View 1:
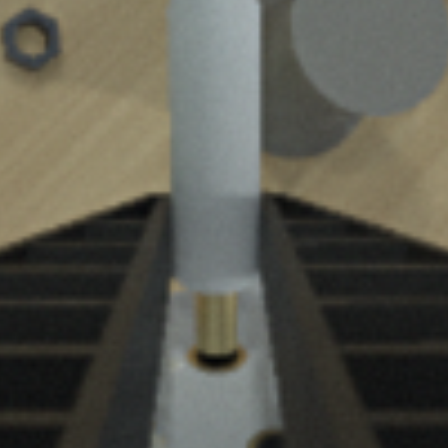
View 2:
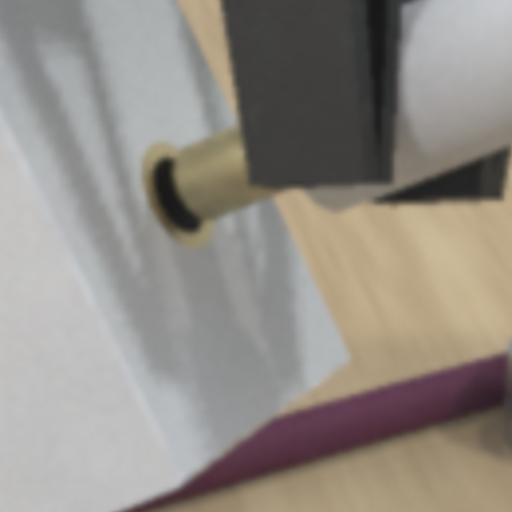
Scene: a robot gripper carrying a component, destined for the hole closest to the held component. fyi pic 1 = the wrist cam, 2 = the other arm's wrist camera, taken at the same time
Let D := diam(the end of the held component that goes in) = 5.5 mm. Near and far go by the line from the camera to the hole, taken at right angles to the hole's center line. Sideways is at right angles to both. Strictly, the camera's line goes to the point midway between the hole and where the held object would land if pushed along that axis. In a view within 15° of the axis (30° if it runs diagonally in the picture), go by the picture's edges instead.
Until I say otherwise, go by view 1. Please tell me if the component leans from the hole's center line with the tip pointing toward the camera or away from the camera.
toward

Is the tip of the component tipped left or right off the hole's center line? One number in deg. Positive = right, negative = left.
-1

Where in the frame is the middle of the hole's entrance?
(217, 356)

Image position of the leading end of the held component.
(216, 348)

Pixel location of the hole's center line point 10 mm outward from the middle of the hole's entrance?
(215, 289)

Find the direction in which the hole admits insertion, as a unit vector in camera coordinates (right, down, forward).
[0.03, 0.92, 0.39]

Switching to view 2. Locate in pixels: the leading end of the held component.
(190, 187)

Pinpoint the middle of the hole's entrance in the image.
(178, 195)

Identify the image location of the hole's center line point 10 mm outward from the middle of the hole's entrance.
(290, 140)

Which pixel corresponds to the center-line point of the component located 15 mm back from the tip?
(364, 114)

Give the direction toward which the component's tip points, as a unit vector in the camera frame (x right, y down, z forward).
[-0.77, 0.22, 0.60]

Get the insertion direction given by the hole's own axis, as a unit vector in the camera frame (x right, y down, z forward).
[-0.76, 0.27, 0.58]

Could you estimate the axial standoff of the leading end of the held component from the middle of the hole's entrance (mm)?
1.2

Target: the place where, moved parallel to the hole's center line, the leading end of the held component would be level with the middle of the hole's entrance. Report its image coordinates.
(177, 193)

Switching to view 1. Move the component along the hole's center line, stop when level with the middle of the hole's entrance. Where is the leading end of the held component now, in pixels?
(217, 356)

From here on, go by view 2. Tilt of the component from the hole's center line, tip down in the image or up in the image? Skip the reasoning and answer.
up
